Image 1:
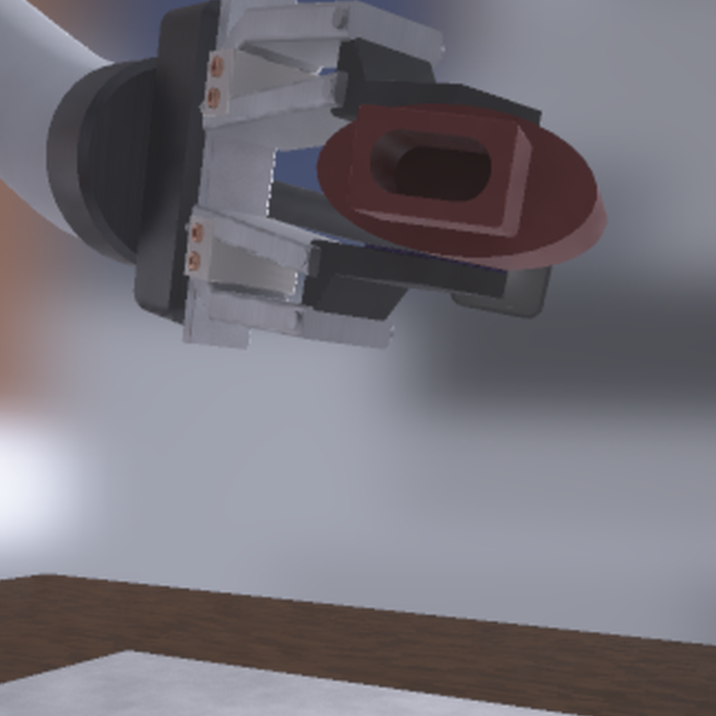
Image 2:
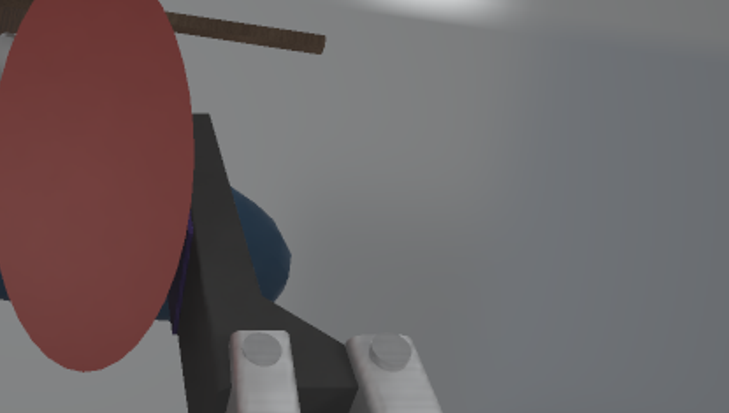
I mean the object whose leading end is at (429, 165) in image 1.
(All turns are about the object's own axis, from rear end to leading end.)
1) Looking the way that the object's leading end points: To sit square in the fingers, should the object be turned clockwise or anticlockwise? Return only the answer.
anticlockwise
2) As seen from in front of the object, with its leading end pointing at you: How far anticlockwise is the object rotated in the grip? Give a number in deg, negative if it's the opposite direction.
+3
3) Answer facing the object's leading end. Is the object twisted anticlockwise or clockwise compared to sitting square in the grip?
anticlockwise
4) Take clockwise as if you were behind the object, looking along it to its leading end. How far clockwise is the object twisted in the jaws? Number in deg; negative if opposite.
+3
